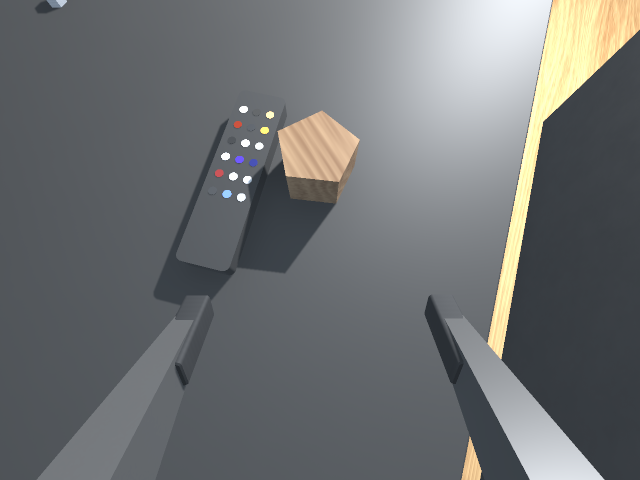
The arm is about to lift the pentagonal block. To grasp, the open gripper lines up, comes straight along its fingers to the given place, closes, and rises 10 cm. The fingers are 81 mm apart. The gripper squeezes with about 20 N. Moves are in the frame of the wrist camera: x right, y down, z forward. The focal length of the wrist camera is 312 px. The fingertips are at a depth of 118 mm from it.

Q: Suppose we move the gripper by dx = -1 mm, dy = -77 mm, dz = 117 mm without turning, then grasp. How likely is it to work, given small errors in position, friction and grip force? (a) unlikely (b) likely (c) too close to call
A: c

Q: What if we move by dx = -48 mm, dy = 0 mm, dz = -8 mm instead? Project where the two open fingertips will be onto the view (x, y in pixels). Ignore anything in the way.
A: (70, 309) and (298, 308)

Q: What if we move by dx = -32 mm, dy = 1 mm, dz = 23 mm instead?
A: (159, 296) and (338, 296)

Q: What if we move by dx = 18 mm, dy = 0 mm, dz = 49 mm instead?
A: (277, 286) and (428, 285)

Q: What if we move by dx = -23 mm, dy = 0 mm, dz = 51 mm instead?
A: (202, 285) and (351, 284)
